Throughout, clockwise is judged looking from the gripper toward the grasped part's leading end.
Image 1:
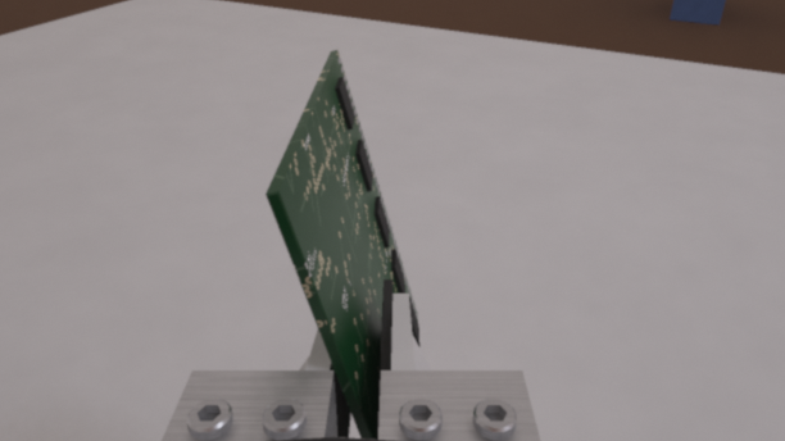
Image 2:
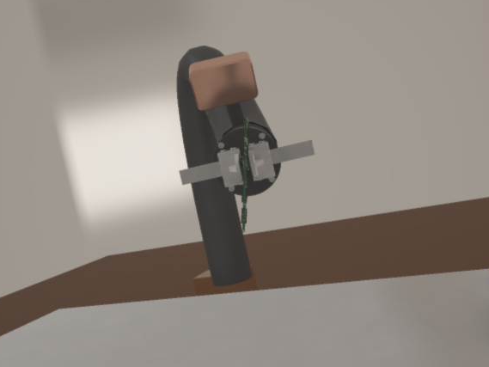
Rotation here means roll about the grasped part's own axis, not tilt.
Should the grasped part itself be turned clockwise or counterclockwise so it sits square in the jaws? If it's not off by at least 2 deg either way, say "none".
Clockwise
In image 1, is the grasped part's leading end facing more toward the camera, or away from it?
Away
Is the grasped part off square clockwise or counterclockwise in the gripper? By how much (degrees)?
15 deg counterclockwise
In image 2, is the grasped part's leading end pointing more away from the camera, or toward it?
Toward
